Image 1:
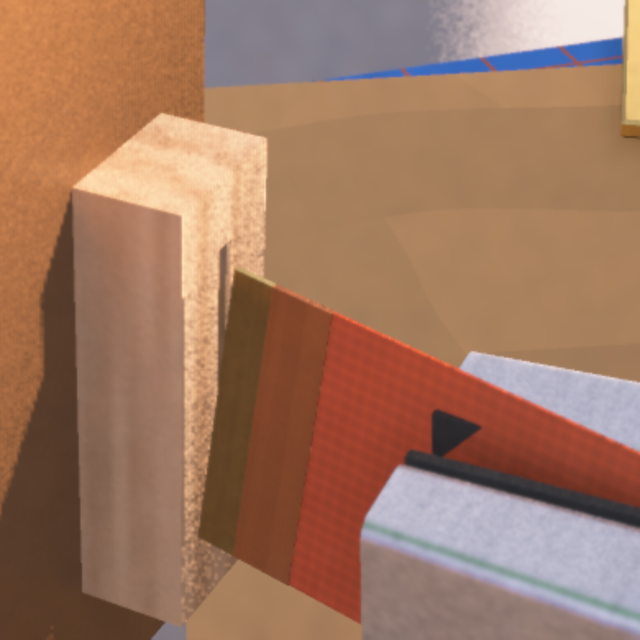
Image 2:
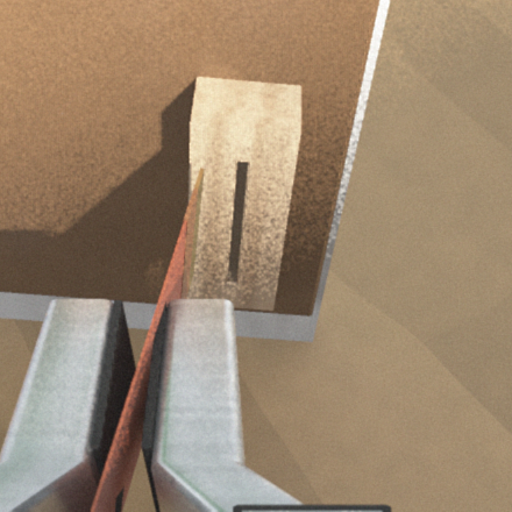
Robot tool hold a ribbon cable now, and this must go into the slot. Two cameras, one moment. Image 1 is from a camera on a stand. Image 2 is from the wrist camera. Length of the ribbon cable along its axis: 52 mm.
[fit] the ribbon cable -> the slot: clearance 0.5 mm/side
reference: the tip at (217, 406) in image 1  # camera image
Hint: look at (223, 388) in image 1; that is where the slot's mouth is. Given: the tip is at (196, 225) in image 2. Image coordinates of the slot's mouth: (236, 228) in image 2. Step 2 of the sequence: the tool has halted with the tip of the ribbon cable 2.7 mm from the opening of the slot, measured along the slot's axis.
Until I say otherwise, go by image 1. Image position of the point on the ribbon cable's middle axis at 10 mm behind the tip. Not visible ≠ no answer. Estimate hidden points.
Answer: (311, 453)
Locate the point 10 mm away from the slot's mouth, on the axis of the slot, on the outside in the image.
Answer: (322, 418)
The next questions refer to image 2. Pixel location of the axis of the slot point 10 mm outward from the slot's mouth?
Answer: (233, 275)
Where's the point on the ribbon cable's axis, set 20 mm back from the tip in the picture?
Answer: (164, 331)
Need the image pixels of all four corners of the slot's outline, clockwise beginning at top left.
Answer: (237, 162), (248, 163), (236, 283), (227, 283)
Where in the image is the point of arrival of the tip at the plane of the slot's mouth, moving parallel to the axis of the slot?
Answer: (198, 213)
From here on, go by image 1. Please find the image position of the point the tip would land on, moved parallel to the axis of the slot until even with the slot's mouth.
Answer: (190, 398)
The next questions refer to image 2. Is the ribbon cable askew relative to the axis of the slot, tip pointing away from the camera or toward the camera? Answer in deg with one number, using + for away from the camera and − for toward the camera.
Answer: -5
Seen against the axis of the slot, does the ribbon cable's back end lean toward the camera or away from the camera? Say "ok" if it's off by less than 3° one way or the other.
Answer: away
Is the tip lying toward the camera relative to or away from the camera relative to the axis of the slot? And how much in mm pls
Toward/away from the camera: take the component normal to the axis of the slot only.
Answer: 3 mm toward
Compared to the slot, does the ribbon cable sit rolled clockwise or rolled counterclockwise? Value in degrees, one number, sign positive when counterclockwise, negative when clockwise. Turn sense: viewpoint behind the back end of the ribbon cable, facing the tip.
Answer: -3
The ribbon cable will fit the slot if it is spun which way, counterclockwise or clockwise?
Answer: counterclockwise
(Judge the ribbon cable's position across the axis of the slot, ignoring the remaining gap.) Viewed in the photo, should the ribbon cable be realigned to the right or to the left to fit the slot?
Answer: Right
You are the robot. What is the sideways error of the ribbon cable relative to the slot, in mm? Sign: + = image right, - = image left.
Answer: -7 mm
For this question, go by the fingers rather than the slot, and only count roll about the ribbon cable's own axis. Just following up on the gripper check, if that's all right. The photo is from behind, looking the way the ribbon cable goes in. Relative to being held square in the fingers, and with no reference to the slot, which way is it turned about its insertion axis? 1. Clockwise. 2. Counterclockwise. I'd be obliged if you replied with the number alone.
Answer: 1
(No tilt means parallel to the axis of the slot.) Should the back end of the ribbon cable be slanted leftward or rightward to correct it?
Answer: It should be slanted rightward.
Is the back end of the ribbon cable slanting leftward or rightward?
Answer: It slants leftward.
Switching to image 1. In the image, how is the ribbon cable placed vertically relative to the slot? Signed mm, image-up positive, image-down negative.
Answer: -2 mm
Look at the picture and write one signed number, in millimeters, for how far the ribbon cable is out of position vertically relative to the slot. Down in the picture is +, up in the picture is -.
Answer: +2 mm
